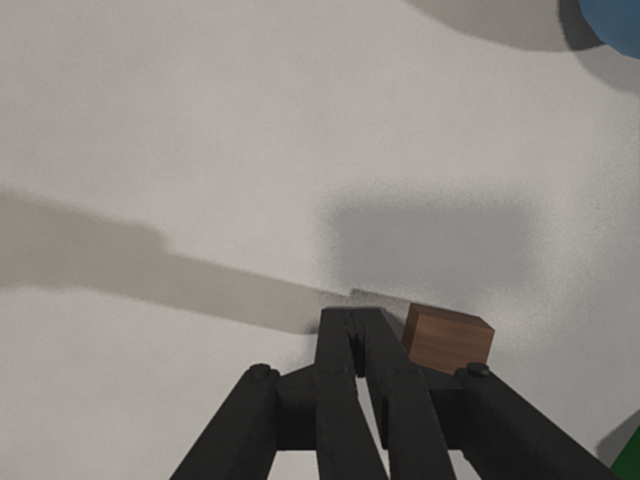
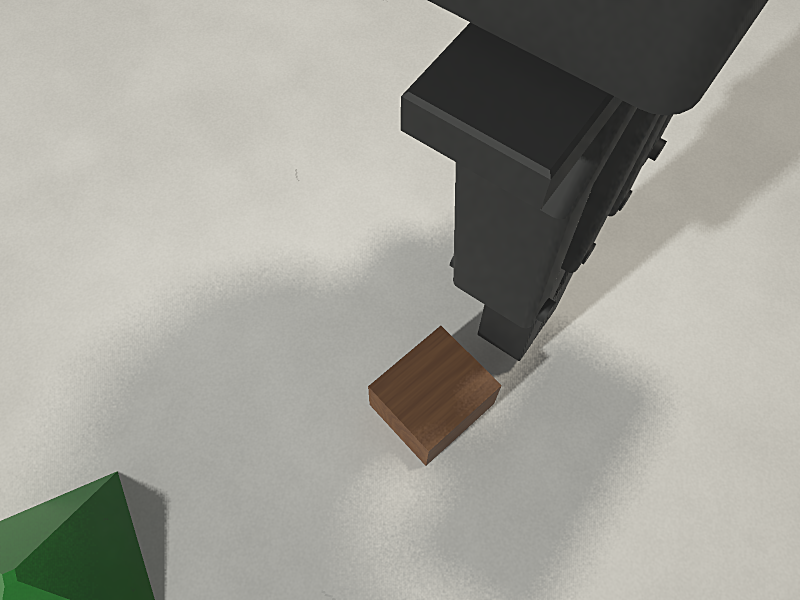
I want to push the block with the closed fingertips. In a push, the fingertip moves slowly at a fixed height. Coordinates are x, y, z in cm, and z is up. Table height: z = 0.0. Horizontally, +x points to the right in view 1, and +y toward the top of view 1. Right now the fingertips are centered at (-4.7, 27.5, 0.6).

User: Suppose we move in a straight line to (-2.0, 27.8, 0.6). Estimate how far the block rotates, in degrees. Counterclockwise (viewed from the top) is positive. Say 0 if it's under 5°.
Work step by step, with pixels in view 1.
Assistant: The push goes from (350, 327) to (433, 319).
In view 1, it goes mostly right.
The center of mass is at (443, 346).
The push's line passes above the center of mass.
Pushing right, above the center of mass, turns it clockwise.
Answer: -20

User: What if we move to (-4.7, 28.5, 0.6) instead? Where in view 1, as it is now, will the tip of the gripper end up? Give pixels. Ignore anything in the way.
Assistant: (350, 296)
